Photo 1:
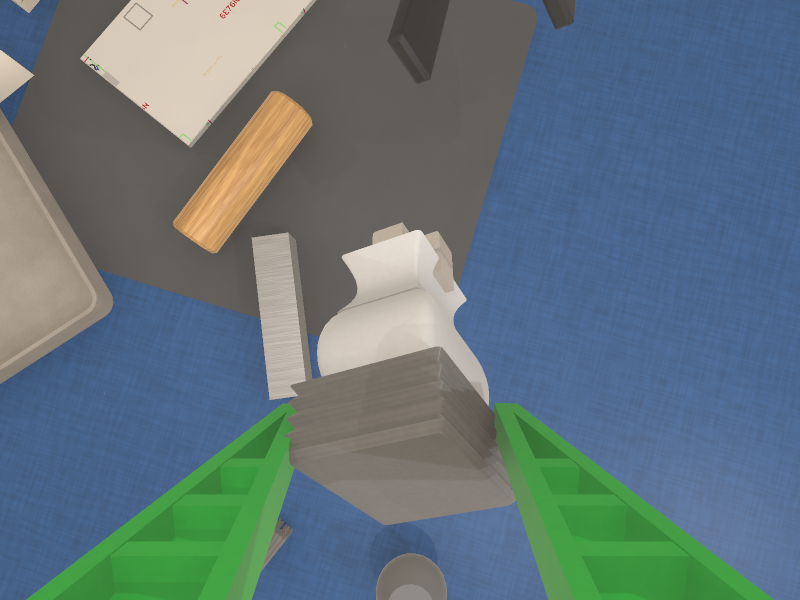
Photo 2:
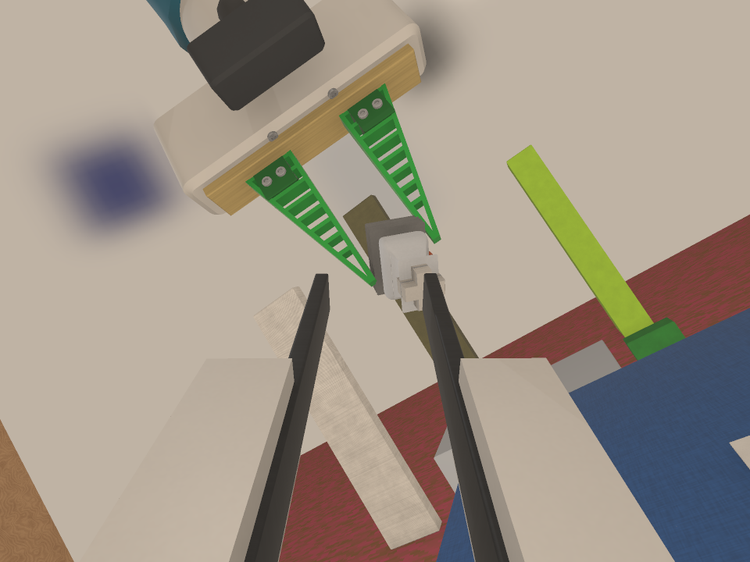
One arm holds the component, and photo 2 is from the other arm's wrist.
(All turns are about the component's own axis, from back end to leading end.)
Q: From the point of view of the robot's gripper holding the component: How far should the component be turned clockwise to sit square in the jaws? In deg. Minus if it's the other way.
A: 26

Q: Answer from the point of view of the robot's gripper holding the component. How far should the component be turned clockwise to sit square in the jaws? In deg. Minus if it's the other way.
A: 26
